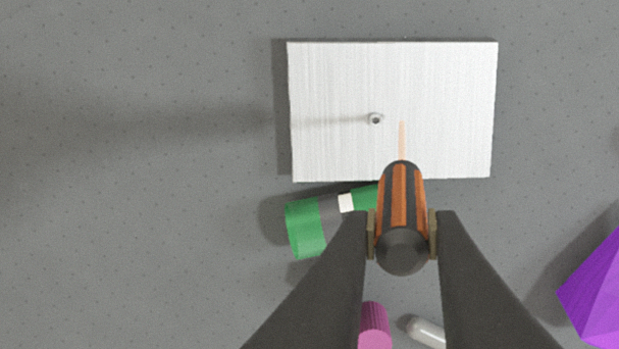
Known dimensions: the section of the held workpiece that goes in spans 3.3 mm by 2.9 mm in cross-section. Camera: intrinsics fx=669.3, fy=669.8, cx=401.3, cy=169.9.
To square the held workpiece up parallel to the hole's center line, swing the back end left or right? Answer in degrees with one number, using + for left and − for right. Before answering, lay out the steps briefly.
Tip at (401, 122)
50 mm back along its center line: (401, 158)
If it were straight, that would be at (416, 158)
The difference has a component of 13.7 px left
At about 2.56 px/mm, that's 13.7 / 2.56 = 5.4 mm
Its back end leans asin(5.4 / 50) = 6° that way, so its tip points right
=> -6
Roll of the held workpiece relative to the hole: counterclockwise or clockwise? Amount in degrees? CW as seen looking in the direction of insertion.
Can't tell exactly from this view: probably between 10° clockwise and 26° counterclockwise. A closer look or another angle would help.
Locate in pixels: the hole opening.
(375, 120)
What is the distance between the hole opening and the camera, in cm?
31.7 cm
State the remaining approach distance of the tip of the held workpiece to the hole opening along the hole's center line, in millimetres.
9.3 mm
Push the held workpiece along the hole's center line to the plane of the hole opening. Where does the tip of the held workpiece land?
(399, 117)
